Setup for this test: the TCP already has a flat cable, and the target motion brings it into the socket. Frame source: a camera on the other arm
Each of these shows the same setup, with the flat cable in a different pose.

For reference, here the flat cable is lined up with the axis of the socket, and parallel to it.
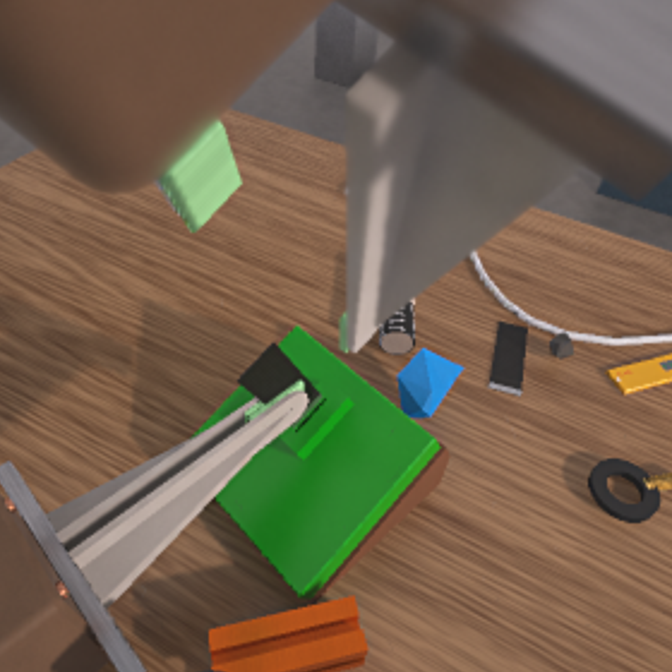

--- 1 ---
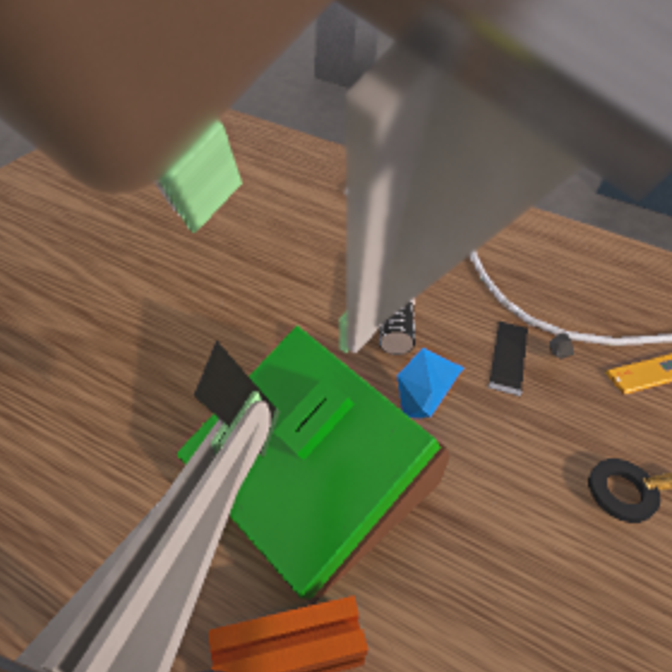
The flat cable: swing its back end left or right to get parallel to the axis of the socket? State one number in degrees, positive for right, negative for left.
-1

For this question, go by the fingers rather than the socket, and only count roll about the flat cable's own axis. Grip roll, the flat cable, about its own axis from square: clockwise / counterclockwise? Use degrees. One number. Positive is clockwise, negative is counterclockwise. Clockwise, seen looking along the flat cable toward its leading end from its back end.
0

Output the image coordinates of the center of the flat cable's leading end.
(270, 433)

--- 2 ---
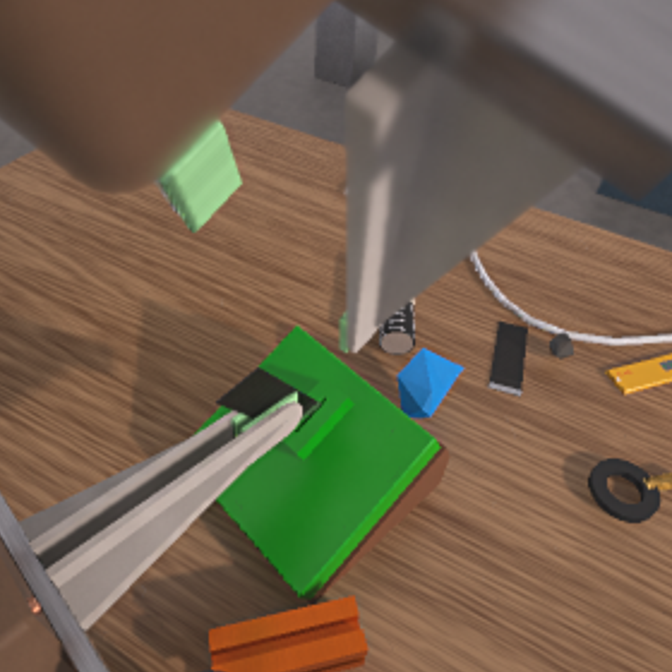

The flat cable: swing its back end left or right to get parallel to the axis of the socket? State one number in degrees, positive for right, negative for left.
4

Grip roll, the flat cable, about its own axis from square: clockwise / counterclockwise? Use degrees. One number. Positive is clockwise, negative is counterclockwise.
13

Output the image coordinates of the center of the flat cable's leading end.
(303, 417)

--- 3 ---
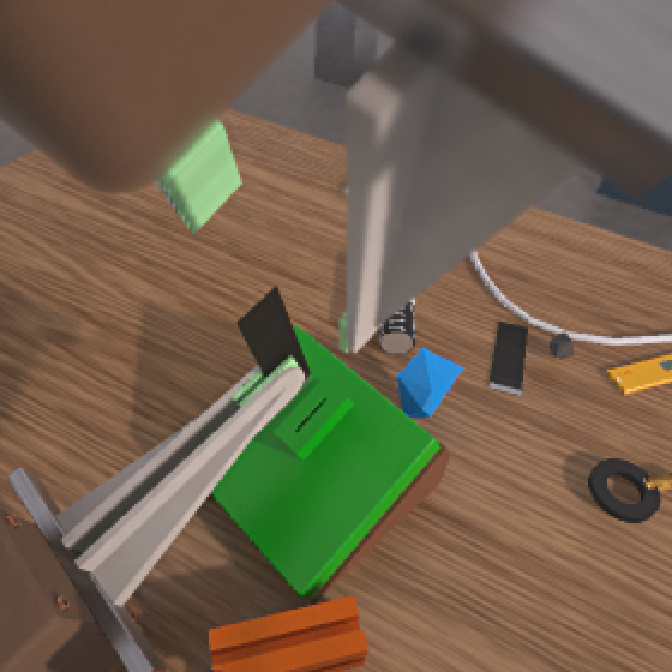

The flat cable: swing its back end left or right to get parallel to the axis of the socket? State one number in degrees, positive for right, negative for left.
-5

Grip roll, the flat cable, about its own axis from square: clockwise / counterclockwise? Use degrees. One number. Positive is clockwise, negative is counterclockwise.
-5

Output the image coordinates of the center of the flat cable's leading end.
(297, 393)

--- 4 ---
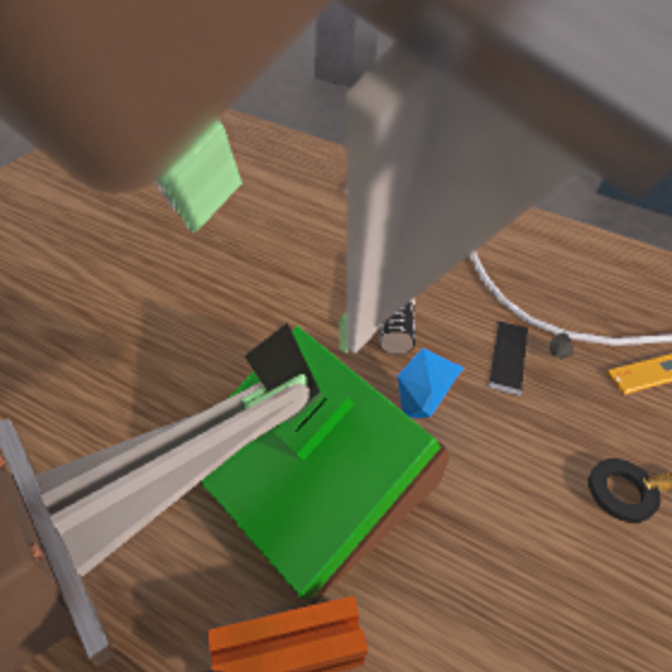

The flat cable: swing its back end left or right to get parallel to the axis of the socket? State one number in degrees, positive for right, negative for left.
-5

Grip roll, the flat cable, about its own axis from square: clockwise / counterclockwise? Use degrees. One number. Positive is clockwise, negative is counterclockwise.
-2

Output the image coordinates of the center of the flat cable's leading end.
(305, 408)

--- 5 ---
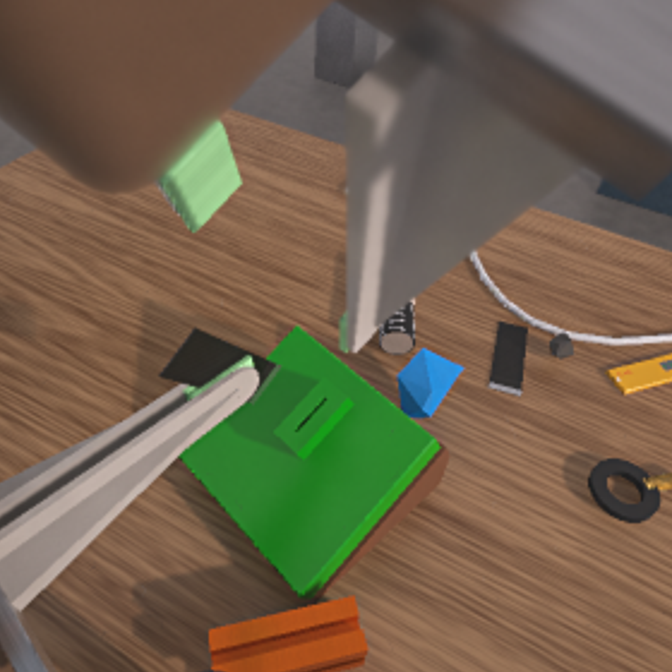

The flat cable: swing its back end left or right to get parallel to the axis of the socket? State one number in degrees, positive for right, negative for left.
6

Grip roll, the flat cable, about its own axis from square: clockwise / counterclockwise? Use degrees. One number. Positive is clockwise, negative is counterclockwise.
0

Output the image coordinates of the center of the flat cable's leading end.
(266, 384)

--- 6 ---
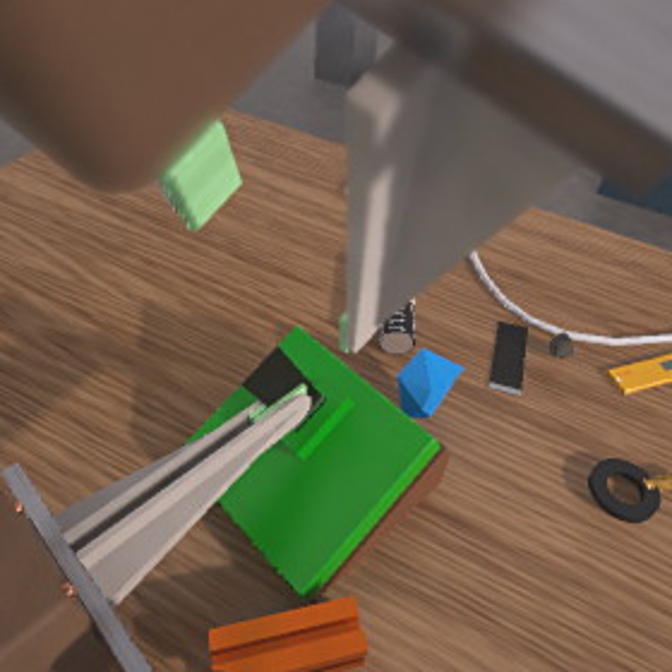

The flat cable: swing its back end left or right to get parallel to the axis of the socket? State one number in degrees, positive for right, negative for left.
0

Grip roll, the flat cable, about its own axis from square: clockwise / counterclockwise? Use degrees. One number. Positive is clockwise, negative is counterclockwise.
0

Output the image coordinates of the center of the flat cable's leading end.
(310, 414)
